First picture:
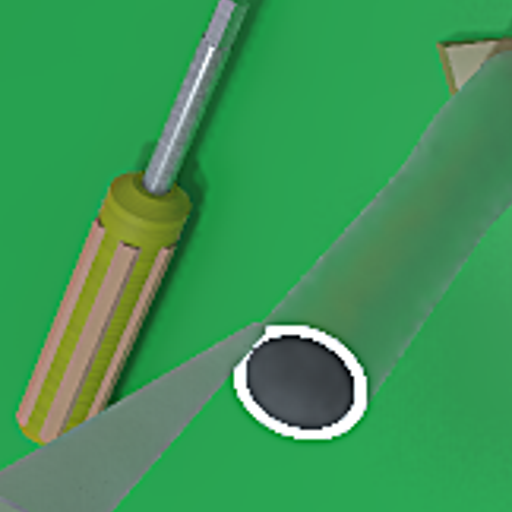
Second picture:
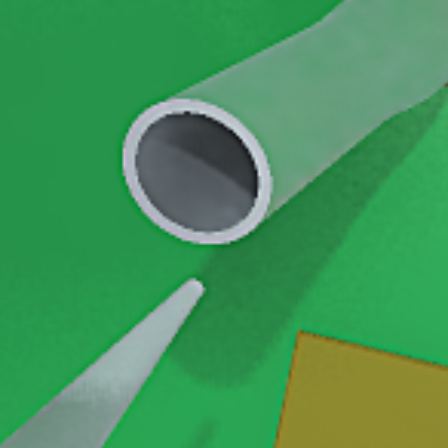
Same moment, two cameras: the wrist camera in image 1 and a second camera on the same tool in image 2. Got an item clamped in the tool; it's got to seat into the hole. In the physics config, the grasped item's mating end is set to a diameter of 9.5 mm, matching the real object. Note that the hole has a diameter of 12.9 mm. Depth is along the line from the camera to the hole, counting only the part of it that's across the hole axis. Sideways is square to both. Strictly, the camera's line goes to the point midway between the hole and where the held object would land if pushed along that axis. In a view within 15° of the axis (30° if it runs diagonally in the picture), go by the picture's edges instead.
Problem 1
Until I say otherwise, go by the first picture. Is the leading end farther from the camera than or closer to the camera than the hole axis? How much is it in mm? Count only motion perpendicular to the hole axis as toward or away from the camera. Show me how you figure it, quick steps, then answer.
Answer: The first picture: leading end at (257, 330), hole at (300, 383)
The second picture: leading end at (194, 287), hole at (197, 173)
Let g be the gap along the axis, d the offset away from the first picture's camera, and s the offset to the right in the first picture
s ≈ -7.3 mm
In the first picture it looks -2.2 mm out along the axis: 0.61 g + 0.79 d + 0.03 s = -2.2
In the second picture it looks 7.5 mm out along the axis: 0.46 g - 0.85 d + 0.26 s = 7.5
Solving: g = 6.5 mm, d = -7.5 mm
So: closer, 7.5 mm

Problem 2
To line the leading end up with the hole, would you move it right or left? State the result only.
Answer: right

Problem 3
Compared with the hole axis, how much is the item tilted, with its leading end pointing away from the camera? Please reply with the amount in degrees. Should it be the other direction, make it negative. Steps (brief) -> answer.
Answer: If it were straight, the item would be seen about 37° from end-on
It's seen about 28° from end-on
Its rear end leans 37 - 28 = 9° closer to the camera, so its leading end points farther from the camera
So: 9
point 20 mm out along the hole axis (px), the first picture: (225, 479)
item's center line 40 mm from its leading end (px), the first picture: (69, 485)
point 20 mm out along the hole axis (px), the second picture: (113, 228)
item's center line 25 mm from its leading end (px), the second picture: (79, 419)
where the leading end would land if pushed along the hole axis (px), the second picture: (217, 268)
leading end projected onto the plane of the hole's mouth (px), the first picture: (281, 304)
